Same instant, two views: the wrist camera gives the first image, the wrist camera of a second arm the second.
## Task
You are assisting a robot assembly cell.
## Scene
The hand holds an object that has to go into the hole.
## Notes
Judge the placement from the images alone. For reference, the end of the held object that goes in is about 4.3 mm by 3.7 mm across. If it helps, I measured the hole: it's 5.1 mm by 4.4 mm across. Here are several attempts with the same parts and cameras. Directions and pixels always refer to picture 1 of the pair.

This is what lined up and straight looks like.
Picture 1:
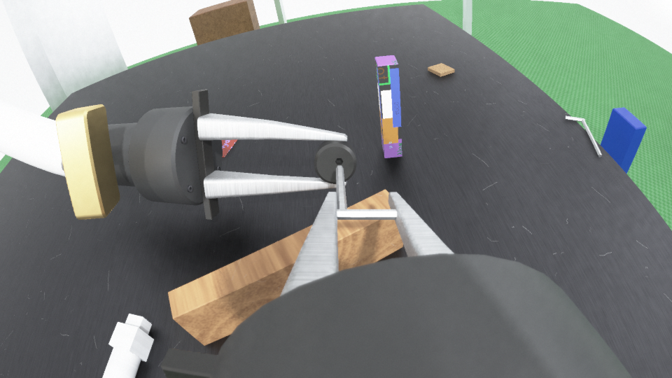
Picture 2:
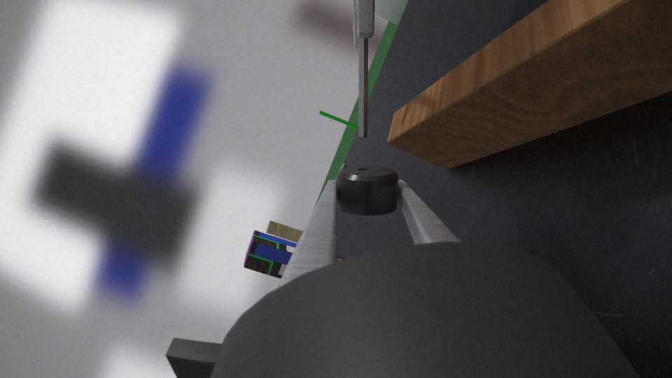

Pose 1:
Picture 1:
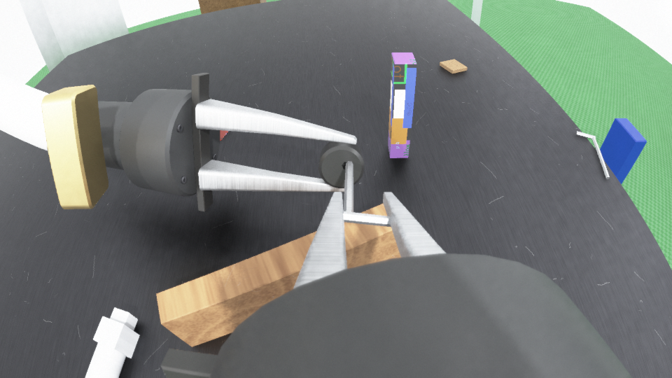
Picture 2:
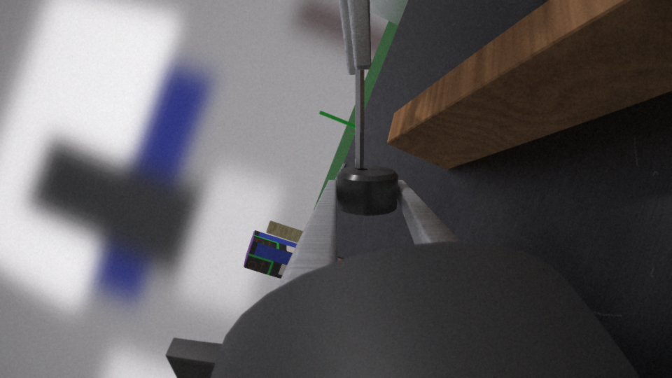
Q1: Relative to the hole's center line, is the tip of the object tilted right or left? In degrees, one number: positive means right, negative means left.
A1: 2

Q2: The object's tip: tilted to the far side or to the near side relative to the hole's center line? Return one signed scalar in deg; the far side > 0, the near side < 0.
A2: 1

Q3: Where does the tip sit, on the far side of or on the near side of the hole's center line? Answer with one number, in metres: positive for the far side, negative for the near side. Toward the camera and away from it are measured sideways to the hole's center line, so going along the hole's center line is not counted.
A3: -0.0009

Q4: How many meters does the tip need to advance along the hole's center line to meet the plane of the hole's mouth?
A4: 0.0002 m

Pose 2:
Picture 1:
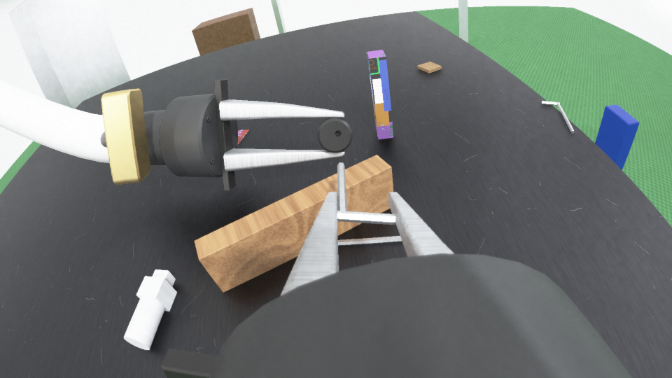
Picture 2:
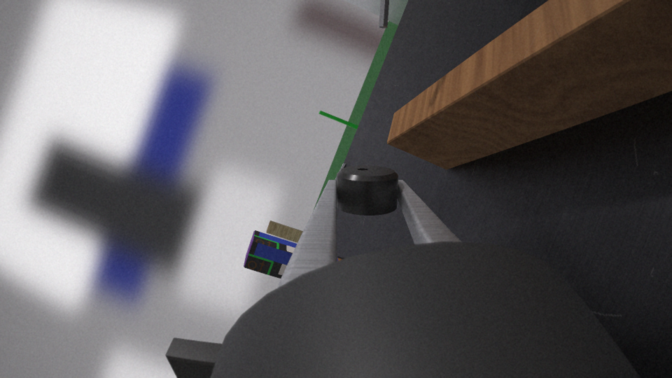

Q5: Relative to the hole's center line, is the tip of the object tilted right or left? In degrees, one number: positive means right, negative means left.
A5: 1

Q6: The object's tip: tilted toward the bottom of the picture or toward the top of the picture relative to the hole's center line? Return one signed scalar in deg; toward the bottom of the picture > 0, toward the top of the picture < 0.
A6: -4

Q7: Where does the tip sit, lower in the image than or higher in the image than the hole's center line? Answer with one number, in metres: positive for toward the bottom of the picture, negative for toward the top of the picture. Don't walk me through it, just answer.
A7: 0.0085

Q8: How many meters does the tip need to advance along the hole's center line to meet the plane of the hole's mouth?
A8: 0.0626 m

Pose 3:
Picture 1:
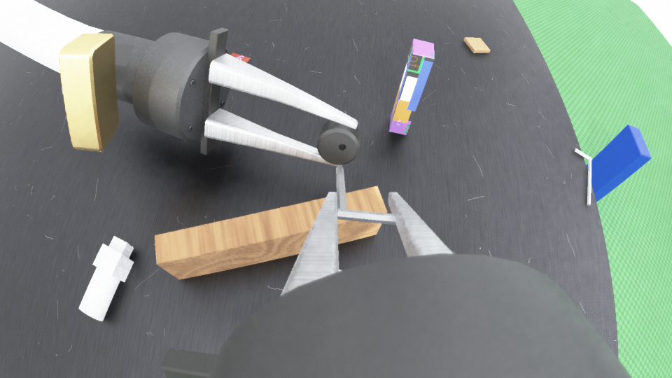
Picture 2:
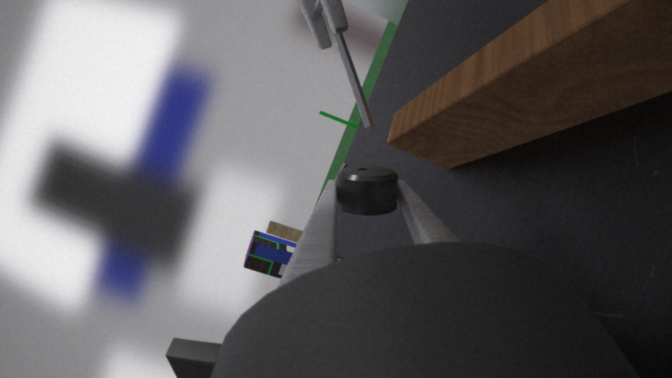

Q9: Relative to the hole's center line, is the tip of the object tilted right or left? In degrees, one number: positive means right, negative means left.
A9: -4

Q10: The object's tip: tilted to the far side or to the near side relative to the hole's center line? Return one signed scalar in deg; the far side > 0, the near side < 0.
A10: 19

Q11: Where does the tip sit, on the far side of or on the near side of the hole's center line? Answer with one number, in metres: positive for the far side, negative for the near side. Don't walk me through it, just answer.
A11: 0.0030

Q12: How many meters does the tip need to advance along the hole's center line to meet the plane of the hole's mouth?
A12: 0.0185 m

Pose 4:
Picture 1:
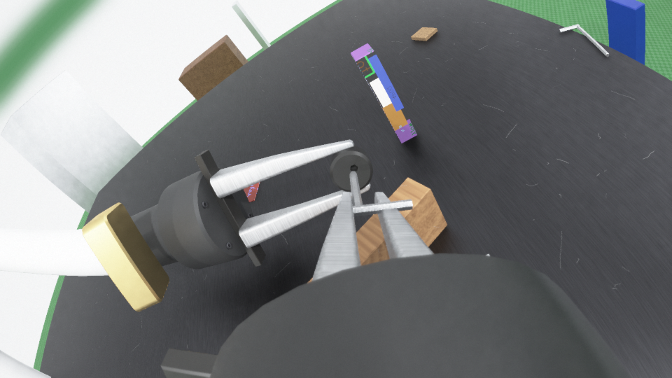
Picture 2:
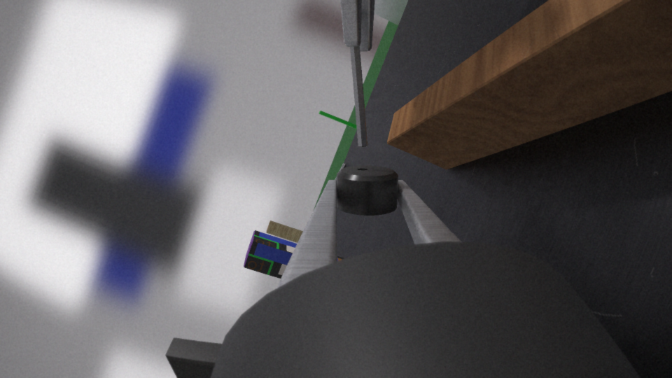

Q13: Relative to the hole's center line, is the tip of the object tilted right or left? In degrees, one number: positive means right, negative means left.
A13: 0

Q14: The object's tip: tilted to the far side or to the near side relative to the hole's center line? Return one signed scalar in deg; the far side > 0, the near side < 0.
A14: 5

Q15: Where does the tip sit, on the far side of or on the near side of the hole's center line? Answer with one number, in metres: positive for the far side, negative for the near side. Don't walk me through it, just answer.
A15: 0.0001

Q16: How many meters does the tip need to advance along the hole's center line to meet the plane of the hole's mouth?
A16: 0.0103 m

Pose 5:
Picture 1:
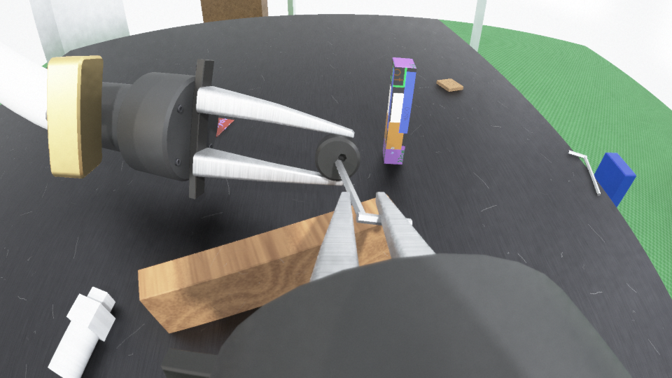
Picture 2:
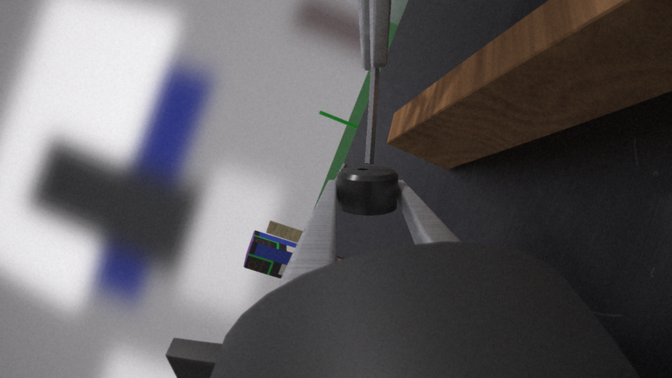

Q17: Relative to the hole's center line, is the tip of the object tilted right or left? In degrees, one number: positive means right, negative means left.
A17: -8

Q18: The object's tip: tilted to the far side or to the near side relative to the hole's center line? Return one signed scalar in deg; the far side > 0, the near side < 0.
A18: -6

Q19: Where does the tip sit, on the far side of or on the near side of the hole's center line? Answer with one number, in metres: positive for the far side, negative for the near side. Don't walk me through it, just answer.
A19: 0.0021

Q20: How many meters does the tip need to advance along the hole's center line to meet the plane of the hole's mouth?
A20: 0.0028 m
